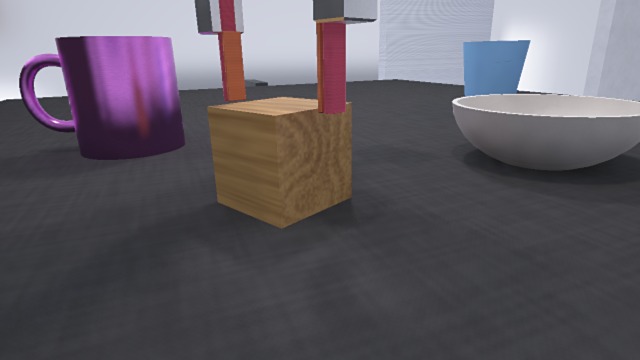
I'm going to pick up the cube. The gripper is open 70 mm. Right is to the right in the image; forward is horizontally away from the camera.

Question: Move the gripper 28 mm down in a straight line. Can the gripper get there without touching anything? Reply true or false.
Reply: true
